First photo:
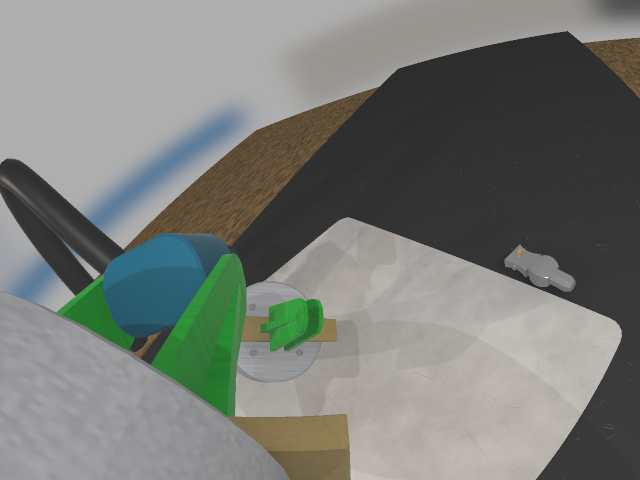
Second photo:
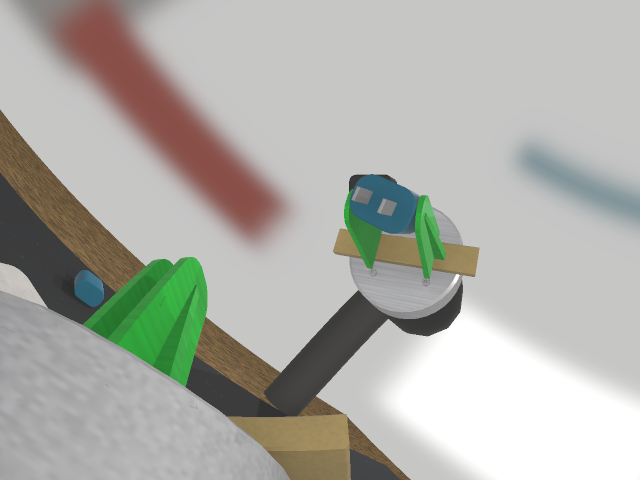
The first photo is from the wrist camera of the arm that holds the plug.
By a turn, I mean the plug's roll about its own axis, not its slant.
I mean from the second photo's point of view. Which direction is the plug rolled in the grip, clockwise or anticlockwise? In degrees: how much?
19 deg clockwise

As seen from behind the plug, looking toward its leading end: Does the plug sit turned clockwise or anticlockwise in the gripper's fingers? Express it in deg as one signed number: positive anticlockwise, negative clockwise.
19

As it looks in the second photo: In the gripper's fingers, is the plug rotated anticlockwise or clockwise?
clockwise
